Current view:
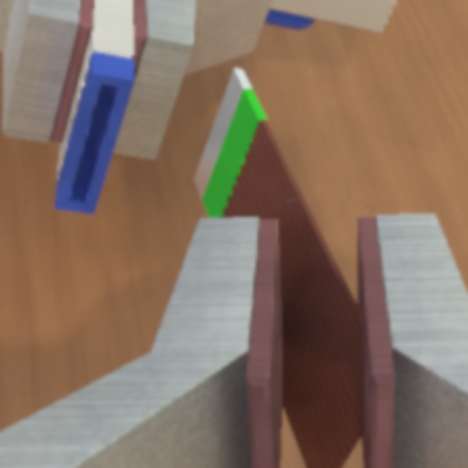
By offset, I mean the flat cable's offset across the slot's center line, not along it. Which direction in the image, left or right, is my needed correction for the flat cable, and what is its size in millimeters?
Left, 16 mm

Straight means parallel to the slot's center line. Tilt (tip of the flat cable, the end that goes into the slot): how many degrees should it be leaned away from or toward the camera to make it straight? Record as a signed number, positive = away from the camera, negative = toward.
4°

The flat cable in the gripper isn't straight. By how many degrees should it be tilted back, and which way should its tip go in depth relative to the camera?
4°, tip away from the camera

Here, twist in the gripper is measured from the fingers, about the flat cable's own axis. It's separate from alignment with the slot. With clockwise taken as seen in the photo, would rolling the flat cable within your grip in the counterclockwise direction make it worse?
No

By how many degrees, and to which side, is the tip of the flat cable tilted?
12° to the left

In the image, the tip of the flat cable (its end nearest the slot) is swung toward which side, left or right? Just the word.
left

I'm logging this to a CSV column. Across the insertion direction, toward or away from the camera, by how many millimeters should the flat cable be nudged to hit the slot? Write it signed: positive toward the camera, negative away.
-3
